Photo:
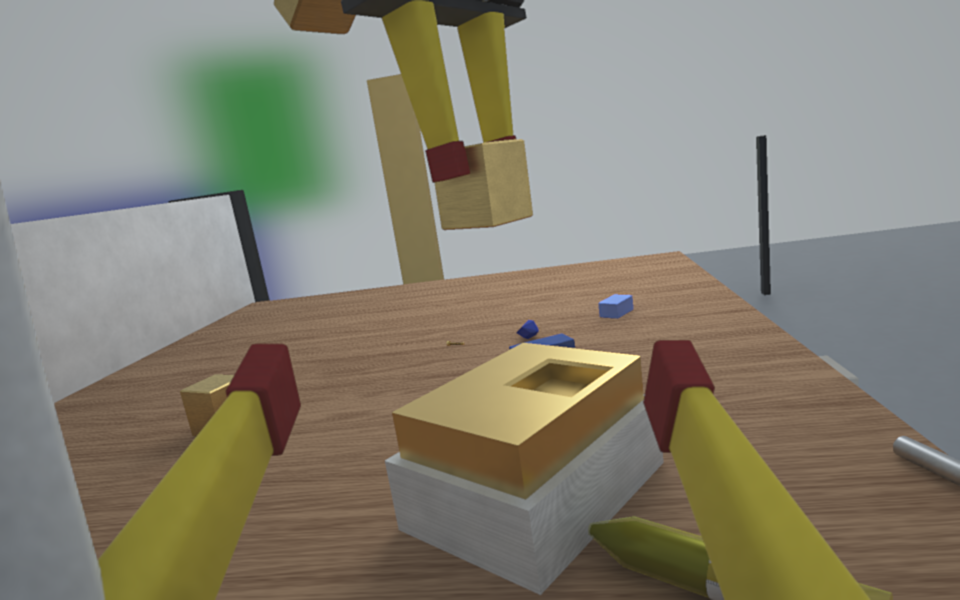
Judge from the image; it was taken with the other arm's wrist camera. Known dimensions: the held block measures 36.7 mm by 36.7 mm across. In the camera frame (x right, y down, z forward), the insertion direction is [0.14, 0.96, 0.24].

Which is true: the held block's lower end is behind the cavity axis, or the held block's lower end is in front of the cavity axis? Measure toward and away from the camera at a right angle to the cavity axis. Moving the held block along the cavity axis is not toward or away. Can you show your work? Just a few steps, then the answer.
Leading end at (487,223), cavity at (558,376)
Gap along the axis ≈ 85.6 mm
Pushed straight in, it lands at (508,367)
Its miss has a component of 14.2 px away from the viewer
Scale that way ≈ 0.62 px/mm
Offset = 14.2 / 0.62 = 22.9 mm
Final answer: behind

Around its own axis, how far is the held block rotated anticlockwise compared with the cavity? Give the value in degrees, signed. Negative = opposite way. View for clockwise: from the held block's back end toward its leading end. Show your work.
Across its leading end, its midline runs from (464,225) to (512,222)
Matched to the cavity, that would run from (465,225) to (512,222)
So it's rolled about 2° anticlockwise
Final answer: 2
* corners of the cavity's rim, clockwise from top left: (507,384), (549,359), (609,367), (570,395)
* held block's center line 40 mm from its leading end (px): (477,149)
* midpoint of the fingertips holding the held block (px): (478,173)
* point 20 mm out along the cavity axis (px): (554,341)
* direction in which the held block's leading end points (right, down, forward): [0.14, 0.96, 0.23]
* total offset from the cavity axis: 36.1 mm
